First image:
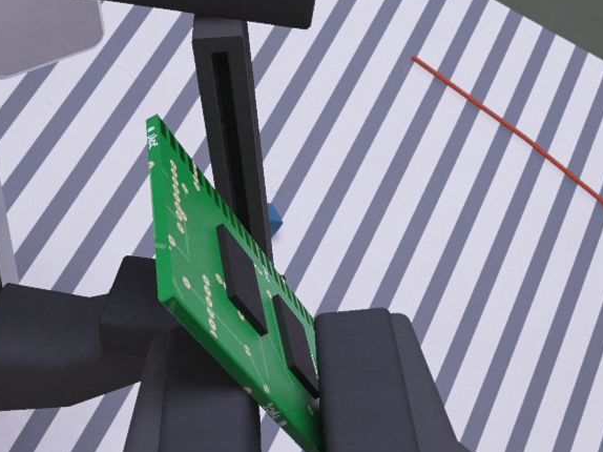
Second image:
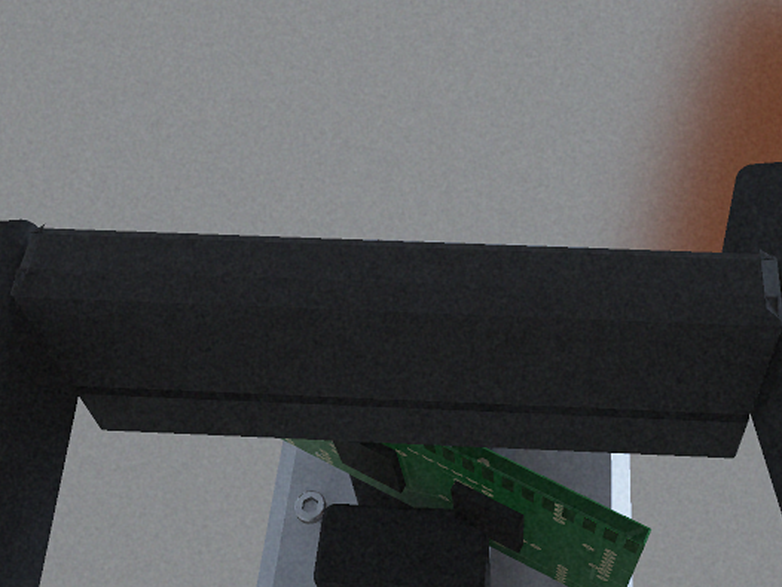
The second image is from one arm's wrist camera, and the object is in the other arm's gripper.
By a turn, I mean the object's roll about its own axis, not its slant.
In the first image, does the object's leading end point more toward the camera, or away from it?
away
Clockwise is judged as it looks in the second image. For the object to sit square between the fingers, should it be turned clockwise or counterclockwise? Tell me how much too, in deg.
counterclockwise, 23 degrees
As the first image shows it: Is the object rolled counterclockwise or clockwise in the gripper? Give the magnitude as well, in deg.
counterclockwise, 23 degrees
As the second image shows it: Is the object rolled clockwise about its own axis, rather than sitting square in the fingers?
yes
